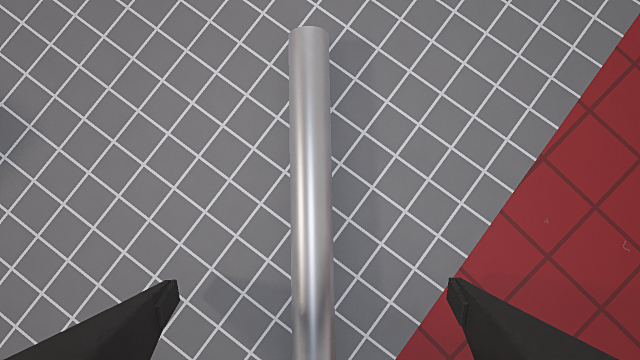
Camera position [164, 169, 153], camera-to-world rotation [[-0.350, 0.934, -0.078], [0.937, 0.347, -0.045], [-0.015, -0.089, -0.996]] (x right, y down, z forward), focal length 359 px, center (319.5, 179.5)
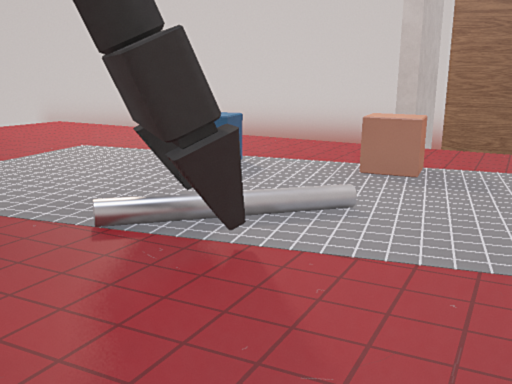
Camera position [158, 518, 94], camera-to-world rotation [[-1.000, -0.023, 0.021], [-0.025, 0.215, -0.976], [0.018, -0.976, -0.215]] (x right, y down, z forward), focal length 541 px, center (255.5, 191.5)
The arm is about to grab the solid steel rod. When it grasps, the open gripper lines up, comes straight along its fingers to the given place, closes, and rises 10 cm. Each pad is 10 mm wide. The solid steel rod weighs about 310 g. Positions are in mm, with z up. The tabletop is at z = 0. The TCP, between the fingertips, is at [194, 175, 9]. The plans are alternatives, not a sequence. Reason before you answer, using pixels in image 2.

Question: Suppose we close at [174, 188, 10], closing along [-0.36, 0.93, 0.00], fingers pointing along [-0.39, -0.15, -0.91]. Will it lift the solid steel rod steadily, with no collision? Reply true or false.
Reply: Open fingertips: [218, 191] and [271, 232]
Their height above the table: 10 mm
Way in: clear.
The fingers overlap it by 10 mm from their tips.
Width at the pads: 16 mm
Once gripped, the pads press on it about 10° from head-on.
Weight: about 310 g
Center of mass: [233, 203]
The pads can hold that.
Answer: true

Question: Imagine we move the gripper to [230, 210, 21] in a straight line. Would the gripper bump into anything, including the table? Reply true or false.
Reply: Path of the gripper's tip: [211, 204] to [144, 196]
Height above the table: 9 mm to 21 mm
Nothing is in the way.
Answer: false
